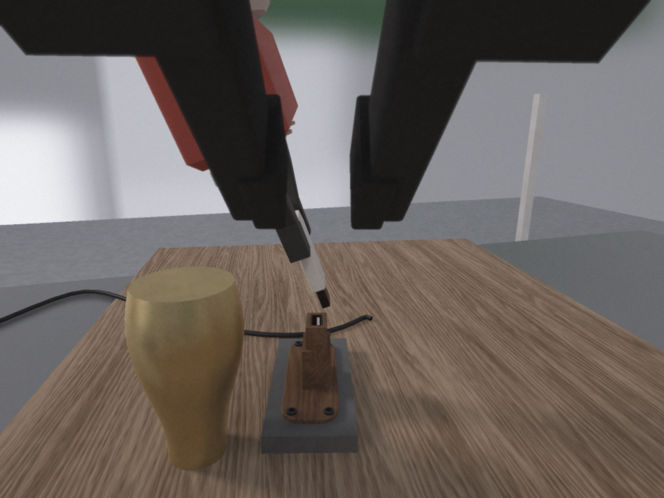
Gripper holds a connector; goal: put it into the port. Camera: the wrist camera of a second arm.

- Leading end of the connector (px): (326, 302)
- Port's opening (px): (316, 319)
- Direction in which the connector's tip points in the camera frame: [0.33, 0.87, 0.37]
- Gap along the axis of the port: 9.9 mm
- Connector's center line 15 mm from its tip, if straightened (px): (326, 276)
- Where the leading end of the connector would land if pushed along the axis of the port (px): (326, 318)
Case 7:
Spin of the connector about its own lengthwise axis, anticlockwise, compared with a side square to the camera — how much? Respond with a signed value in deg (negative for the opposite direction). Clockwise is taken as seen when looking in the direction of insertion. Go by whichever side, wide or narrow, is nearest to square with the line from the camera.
-9
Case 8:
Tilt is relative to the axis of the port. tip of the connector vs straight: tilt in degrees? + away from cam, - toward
+7°
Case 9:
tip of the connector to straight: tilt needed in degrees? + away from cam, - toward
-7°
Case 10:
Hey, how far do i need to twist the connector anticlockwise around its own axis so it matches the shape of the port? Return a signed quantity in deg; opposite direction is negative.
0
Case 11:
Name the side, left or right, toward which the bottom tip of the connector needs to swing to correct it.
left
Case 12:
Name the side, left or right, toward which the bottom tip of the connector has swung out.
right
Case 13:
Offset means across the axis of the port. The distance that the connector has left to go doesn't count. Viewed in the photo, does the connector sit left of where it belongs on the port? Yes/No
No
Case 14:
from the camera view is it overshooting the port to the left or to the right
to the right
